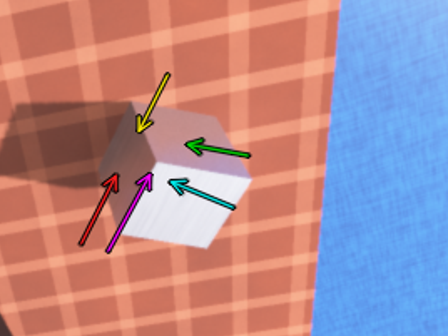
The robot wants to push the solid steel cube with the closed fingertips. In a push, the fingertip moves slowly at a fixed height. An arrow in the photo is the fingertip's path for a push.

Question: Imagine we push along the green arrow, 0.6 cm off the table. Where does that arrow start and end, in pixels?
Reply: From [248, 155] to [187, 144]

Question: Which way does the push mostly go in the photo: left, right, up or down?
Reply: left

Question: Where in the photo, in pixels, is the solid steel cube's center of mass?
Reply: [168, 173]

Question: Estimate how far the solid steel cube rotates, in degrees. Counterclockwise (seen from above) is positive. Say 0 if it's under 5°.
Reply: 13
